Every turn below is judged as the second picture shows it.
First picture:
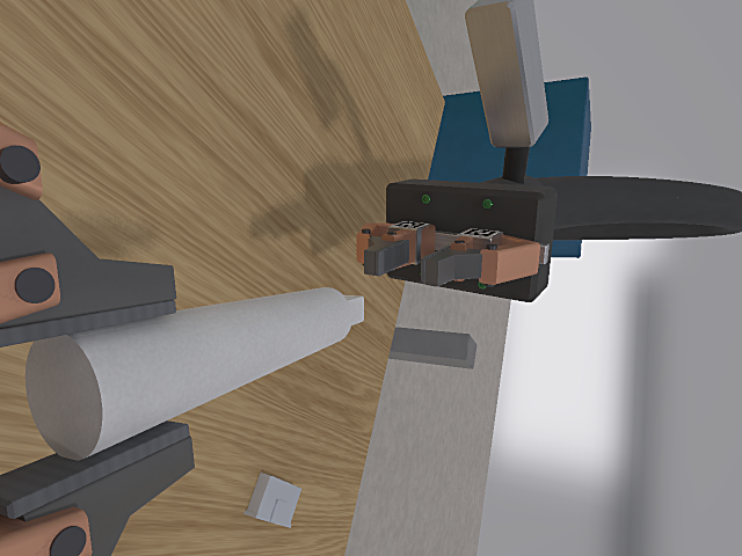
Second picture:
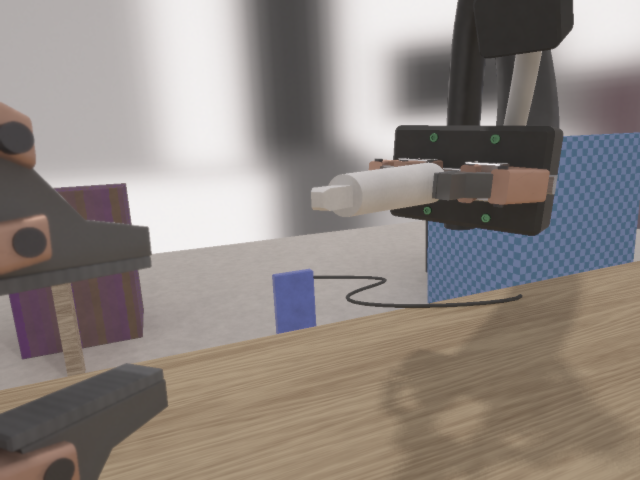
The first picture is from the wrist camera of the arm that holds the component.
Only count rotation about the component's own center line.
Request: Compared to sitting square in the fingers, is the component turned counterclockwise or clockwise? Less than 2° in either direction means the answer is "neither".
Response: counterclockwise
